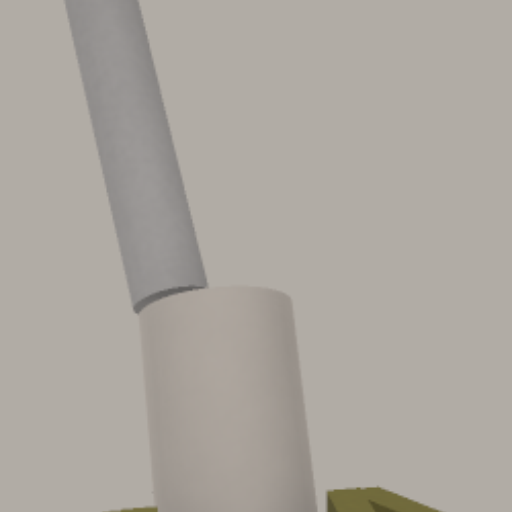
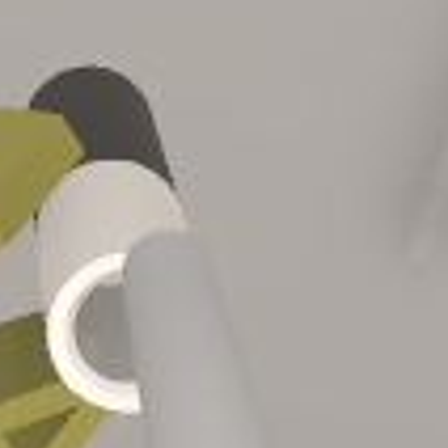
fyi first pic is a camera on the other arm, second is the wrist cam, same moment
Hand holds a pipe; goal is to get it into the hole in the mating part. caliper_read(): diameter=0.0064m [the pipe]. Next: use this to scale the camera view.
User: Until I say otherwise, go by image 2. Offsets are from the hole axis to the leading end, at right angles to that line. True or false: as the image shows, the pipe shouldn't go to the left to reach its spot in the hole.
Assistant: False
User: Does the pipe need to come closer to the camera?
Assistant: No.
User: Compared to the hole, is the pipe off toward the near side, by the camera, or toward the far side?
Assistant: Toward the near side, 4.3 mm.
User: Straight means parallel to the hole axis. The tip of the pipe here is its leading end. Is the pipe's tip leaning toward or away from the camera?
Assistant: It's leaning away from the camera.
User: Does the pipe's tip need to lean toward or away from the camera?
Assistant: It needs to lean toward the camera.
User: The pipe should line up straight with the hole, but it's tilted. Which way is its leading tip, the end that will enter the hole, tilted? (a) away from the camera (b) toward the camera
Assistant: a
